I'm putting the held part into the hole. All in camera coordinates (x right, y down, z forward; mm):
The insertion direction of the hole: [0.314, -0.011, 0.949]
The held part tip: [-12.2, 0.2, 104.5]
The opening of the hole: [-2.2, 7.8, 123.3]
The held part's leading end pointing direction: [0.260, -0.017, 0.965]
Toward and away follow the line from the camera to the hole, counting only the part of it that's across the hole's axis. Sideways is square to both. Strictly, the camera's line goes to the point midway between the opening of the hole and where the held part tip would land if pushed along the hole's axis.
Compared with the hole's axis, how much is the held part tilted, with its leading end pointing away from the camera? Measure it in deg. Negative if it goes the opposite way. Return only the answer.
3
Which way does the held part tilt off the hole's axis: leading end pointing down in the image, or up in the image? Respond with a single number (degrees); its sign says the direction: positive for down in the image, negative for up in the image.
-1
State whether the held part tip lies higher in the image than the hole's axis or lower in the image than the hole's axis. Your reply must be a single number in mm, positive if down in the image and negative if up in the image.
-8.2
